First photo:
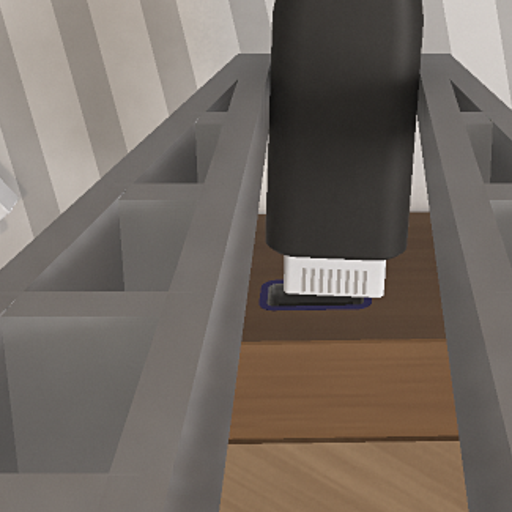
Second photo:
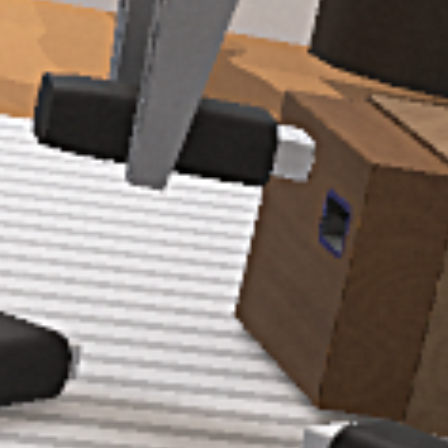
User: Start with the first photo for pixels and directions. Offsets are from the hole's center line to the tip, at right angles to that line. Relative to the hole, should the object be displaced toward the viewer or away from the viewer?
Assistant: Away from the viewer
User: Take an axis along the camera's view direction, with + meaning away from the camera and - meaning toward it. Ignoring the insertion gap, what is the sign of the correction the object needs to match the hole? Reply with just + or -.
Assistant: +
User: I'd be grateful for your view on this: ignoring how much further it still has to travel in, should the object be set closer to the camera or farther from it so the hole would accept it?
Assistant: farther
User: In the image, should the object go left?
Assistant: Yes
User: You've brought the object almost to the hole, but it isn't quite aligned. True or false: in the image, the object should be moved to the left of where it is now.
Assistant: True
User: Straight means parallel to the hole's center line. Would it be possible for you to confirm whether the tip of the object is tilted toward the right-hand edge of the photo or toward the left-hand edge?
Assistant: It is tilted toward the left-hand edge.
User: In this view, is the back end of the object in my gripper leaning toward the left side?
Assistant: No
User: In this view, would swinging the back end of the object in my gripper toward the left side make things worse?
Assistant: No
